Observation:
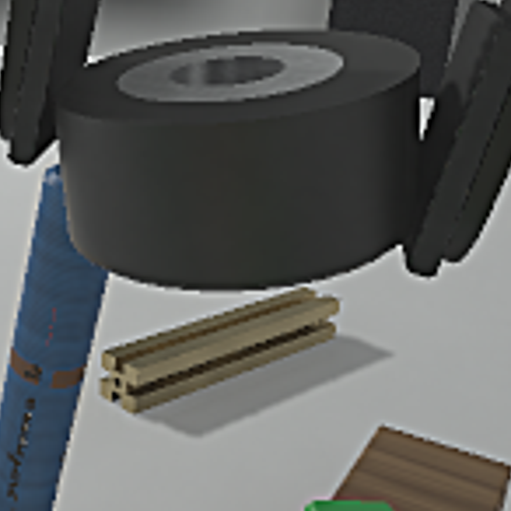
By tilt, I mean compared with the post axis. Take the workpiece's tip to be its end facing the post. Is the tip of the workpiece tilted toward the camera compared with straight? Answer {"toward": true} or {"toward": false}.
{"toward": true}
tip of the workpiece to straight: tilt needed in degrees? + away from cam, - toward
+2°
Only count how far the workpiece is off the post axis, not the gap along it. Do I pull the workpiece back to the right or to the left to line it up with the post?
left
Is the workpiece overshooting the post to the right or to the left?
right
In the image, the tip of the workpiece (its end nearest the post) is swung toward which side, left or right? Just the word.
right
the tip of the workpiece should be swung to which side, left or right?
left
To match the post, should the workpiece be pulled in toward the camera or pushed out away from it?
Pushed out
